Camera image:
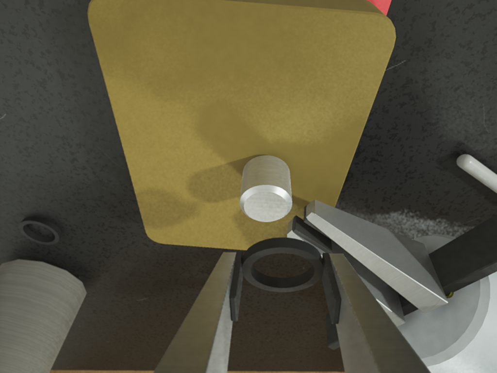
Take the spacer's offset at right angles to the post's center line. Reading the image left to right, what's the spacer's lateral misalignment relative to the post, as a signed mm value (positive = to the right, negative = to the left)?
+6.4 mm
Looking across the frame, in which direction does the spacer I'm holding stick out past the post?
To the right.
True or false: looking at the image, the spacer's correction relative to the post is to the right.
False
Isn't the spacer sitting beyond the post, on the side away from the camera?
Yes
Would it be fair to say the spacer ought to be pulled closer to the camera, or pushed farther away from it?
pulled
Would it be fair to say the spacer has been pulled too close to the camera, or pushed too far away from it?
pushed
